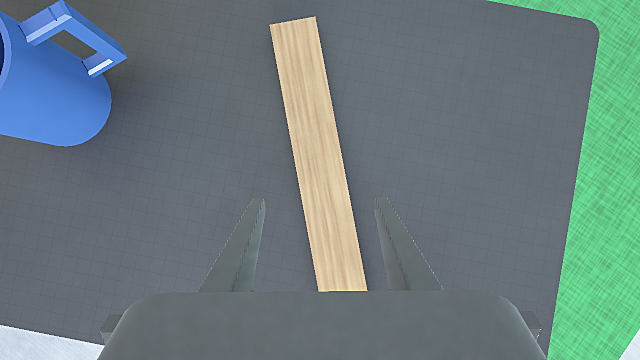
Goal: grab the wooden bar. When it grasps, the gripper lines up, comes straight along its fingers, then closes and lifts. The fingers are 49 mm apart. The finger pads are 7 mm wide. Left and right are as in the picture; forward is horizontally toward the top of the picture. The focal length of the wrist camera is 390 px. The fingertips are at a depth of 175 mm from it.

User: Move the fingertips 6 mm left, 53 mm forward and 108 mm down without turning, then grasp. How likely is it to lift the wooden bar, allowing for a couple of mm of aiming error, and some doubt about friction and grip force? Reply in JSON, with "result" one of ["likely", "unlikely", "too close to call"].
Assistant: {"result": "too close to call"}

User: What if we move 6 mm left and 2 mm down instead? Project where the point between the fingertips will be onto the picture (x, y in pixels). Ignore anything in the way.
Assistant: [305, 204]

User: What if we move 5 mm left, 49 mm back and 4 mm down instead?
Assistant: [307, 312]
